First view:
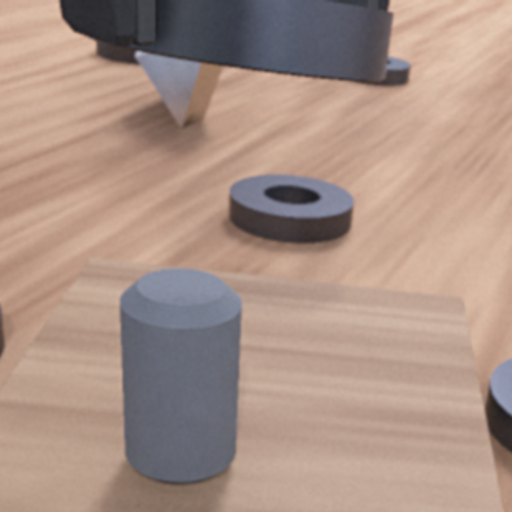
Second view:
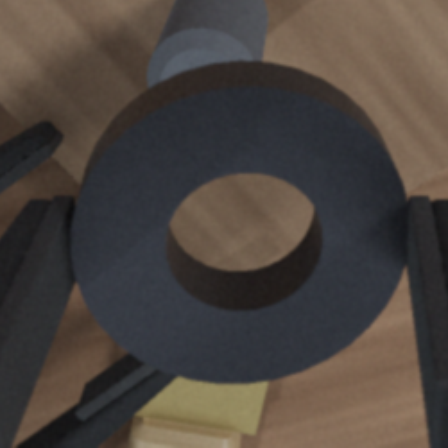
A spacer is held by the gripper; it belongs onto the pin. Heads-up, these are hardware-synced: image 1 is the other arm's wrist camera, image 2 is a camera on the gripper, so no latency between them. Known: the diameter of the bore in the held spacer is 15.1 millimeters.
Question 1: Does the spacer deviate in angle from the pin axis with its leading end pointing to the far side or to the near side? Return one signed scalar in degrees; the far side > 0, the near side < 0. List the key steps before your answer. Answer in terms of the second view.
Leading end at [241, 207]
10 mm back along its center line: [246, 260]
If it were straight, that would be at [232, 267]
The difference has a component of 8.2 px to the near side
At about 8.92 px/mm, that's 8.2 / 8.92 = 0.9 mm
Its rear end leans asin(0.9 / 10) = 5° that way, so its leading end points to the far side
Answer: 5
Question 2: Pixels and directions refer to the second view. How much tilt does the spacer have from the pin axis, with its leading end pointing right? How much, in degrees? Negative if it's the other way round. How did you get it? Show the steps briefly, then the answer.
Leading end at [241, 207]
10 mm back along its center line: [246, 260]
If it were straight, that would be at [232, 267]
The difference has a component of 12.4 px right
At about 10.75 px/mm, that's 12.4 / 10.75 = 1.2 mm
Its rear end leans asin(1.2 / 10) = 7° that way, so its leading end points left
Answer: -7
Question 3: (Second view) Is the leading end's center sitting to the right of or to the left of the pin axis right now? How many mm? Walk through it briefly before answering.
Leading end at [241, 207], pin at [201, 86]
Gap along the axis ≈ 25.9 mm
Pushed straight on, it lands at [258, 95]
Its miss has a component of 57.7 px right
Scale that way ≈ 7.84 px/mm
Offset = 57.7 / 7.84 = 7.4 mm
Answer: Right, 7.4 mm
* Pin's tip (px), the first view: [181, 286]
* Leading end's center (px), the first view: [239, 57]
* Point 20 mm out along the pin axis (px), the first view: [182, 117]
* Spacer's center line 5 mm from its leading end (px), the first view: [243, 9]
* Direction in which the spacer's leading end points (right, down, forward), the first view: [-0.15, 0.91, 0.39]
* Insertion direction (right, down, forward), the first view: [-0.12, 0.85, 0.52]
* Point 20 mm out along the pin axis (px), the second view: [178, 167]
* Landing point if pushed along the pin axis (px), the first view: [232, 274]
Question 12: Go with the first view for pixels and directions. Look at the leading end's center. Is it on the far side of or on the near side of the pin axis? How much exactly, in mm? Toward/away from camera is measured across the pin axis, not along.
Far side, 4.2 mm
